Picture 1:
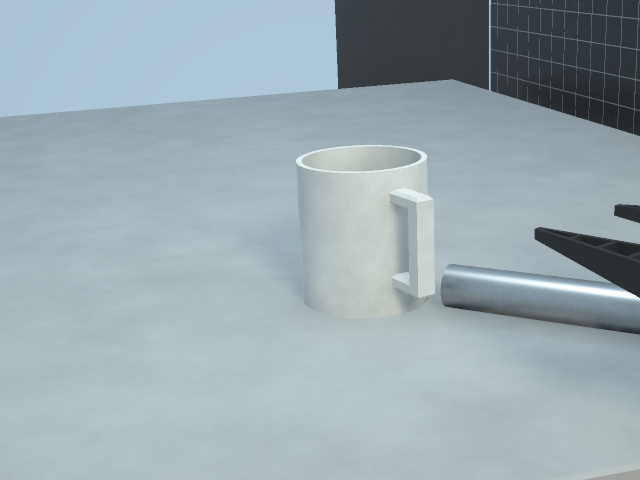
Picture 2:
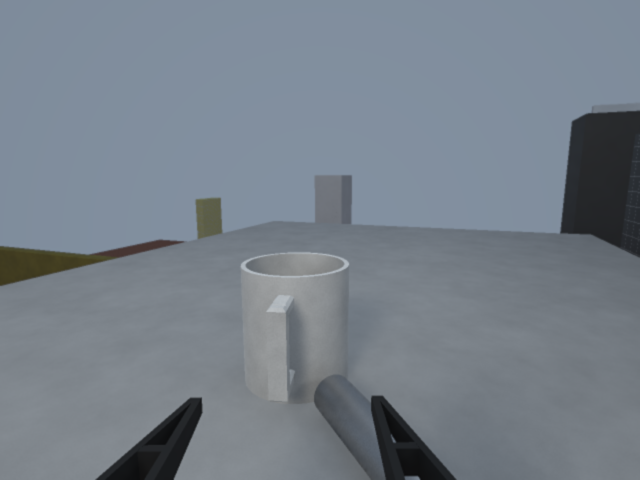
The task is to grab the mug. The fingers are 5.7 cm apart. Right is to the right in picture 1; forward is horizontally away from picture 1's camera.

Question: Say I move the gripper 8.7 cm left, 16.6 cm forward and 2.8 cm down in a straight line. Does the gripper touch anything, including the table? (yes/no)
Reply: yes
